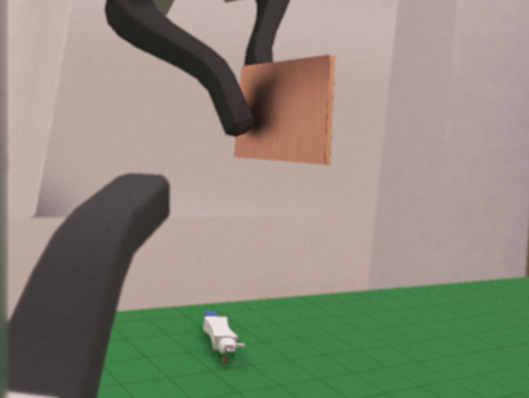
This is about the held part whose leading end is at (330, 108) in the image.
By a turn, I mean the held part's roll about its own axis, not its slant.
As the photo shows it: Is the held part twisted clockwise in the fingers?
Yes
